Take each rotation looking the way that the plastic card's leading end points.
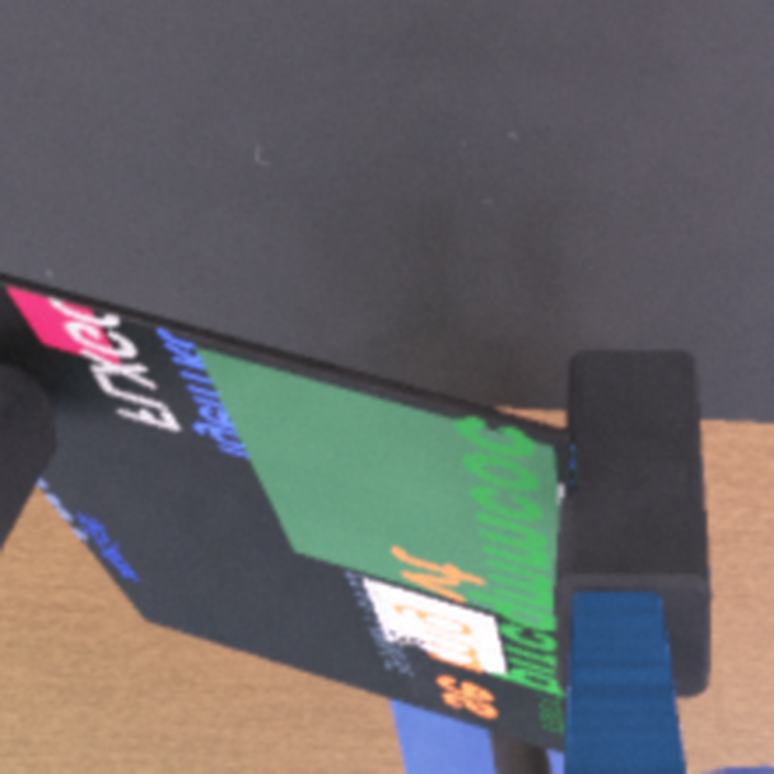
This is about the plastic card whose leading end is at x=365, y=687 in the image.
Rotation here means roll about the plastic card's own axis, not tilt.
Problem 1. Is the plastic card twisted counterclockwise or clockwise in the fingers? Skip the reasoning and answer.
clockwise
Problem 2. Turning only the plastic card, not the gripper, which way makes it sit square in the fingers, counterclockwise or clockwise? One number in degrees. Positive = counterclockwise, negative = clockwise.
16
